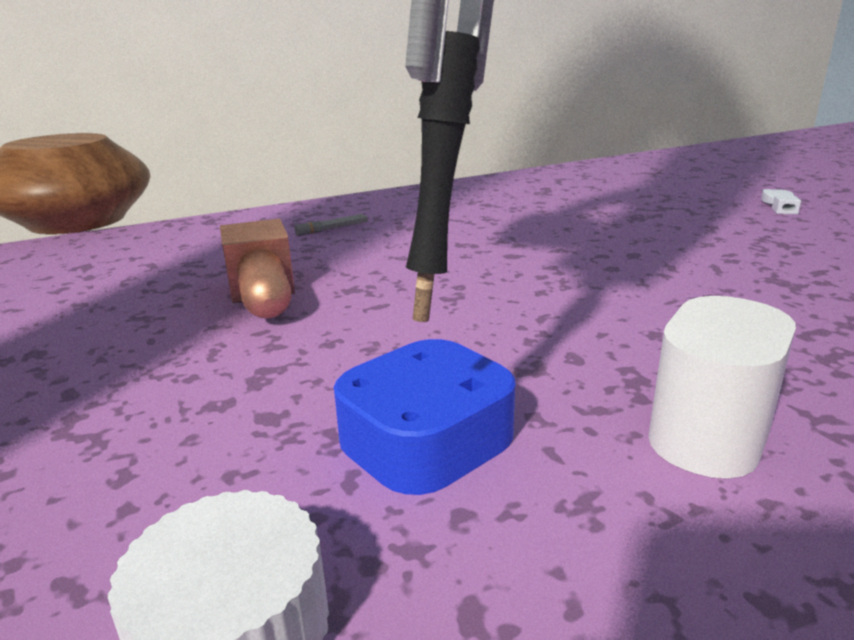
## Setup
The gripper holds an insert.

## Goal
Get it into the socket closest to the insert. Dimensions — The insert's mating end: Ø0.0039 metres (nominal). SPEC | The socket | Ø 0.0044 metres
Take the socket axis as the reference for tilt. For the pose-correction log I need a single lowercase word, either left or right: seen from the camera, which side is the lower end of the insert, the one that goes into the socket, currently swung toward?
left
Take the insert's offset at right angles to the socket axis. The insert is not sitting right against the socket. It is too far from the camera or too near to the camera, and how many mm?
Too near to the camera, by 3 mm.
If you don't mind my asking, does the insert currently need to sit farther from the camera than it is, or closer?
farther
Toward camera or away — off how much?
3 mm toward the camera.
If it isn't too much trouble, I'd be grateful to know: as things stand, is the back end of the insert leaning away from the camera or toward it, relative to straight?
Away
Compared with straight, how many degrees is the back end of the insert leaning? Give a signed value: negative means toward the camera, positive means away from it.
+9°
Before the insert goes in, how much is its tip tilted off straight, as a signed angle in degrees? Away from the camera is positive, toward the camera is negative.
-9°
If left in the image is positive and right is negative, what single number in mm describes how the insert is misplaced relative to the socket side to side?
-3 mm
